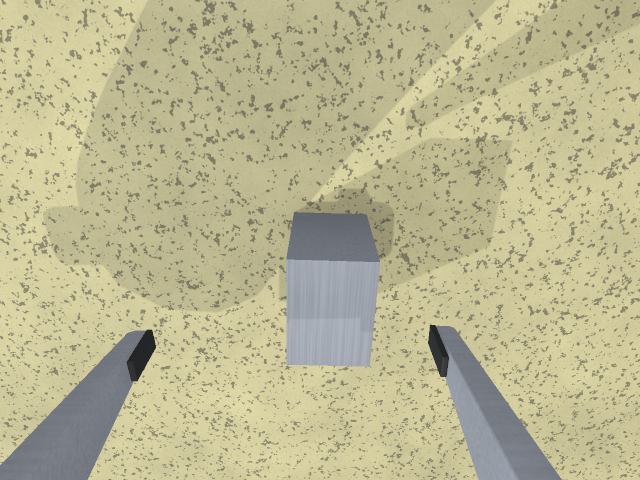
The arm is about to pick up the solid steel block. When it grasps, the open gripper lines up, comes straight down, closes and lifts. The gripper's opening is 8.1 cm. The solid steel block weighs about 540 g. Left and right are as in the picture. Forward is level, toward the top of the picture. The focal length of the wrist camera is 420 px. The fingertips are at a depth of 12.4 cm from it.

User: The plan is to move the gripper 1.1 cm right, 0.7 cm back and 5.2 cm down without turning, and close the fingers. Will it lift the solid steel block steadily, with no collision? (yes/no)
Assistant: yes
